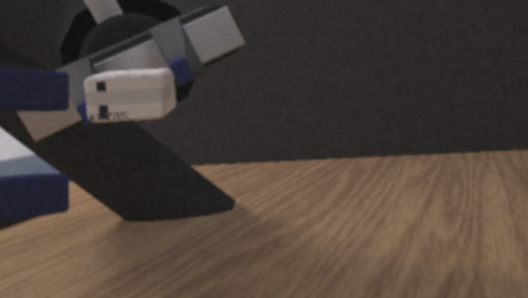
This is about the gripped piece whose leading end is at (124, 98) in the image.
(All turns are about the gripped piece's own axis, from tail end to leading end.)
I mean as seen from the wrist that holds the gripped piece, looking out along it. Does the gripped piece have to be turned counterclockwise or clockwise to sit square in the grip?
clockwise
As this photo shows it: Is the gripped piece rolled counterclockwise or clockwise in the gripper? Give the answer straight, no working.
clockwise
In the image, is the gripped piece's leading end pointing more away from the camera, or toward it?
toward
